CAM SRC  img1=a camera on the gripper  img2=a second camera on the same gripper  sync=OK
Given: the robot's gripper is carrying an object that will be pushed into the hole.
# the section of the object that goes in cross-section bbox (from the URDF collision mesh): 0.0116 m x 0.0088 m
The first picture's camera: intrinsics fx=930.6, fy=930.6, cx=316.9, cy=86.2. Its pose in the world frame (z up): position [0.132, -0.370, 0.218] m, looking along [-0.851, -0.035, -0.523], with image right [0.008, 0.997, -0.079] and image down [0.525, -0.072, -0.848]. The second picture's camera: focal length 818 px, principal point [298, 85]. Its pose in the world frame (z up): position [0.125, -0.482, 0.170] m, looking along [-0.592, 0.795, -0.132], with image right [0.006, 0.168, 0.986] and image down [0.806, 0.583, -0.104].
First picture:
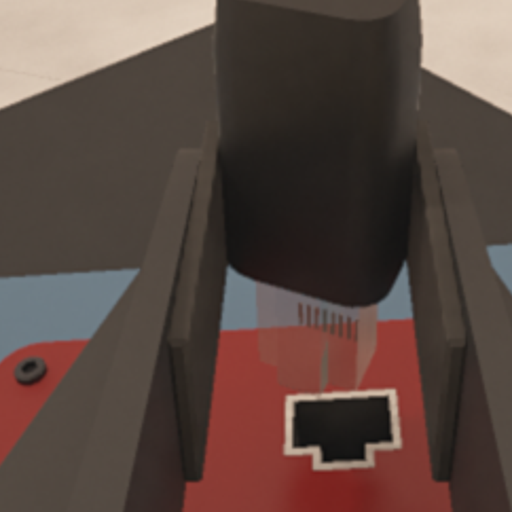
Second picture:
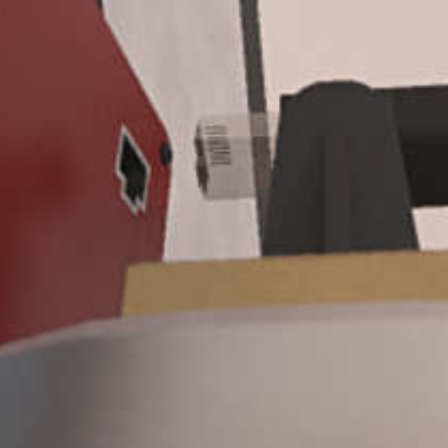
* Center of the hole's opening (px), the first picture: [341, 421]
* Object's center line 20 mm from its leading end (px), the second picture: [328, 151]
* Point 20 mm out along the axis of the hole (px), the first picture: [329, 300]
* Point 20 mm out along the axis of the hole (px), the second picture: [254, 157]
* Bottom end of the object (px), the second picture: [201, 158]
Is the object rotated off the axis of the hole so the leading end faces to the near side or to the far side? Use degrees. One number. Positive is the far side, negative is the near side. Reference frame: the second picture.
-4
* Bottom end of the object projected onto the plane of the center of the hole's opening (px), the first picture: [325, 425]
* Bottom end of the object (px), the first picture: [317, 356]
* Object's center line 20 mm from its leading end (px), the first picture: [317, 219]
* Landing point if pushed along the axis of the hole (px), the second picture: [129, 165]
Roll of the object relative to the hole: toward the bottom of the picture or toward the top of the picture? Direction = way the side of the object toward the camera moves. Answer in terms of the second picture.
Up
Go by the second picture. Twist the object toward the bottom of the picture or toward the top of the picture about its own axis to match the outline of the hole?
Down
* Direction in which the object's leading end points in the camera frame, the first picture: [0.00, 0.85, 0.52]
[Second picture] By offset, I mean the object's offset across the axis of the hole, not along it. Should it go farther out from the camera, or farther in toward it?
Farther out from the camera, 1.9 mm.
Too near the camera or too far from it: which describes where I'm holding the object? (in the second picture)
Too near the camera.
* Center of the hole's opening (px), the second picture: [133, 169]
